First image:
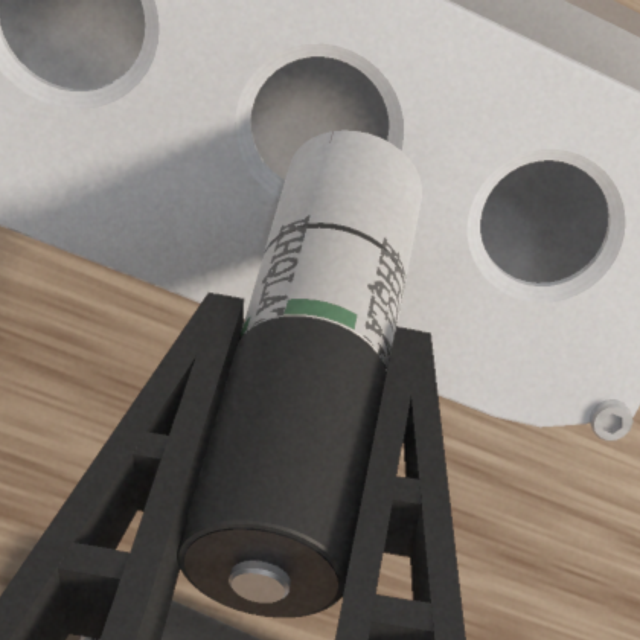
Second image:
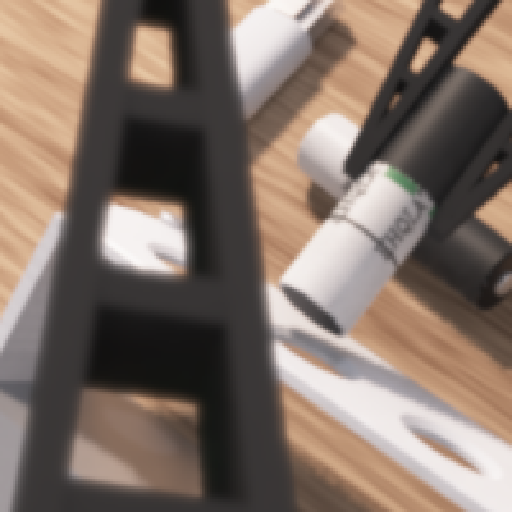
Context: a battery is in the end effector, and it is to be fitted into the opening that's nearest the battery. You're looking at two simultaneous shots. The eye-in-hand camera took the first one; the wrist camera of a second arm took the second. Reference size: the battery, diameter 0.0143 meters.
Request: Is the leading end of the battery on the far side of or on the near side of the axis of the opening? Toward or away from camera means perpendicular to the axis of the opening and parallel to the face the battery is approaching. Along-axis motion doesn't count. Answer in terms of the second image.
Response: far side
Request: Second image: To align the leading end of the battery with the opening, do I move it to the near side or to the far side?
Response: near side
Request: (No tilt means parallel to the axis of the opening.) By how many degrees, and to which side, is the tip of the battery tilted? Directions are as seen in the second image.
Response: 10° to the left
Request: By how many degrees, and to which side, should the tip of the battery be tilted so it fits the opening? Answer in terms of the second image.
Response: 10° to the right
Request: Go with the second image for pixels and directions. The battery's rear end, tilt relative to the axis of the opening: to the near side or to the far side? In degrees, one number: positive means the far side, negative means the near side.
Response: 24
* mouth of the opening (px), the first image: (320, 129)
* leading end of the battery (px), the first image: (355, 182)
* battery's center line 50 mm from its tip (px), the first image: (261, 575)
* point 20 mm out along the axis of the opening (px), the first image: (317, 183)
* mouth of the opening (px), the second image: (315, 352)
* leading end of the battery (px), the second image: (310, 311)
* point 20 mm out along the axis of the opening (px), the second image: (370, 245)
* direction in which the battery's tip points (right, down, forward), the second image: [-0.62, 0.70, -0.36]
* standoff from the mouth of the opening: 4.7 mm
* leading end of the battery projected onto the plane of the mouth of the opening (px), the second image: (298, 336)
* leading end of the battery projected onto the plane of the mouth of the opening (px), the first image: (355, 170)
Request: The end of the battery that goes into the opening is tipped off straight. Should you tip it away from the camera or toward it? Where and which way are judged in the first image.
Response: away
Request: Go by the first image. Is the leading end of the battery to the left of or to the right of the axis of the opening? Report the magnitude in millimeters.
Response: right, 3.8 mm
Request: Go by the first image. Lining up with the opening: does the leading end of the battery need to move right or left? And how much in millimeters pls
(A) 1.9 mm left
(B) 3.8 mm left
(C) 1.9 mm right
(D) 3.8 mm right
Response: B
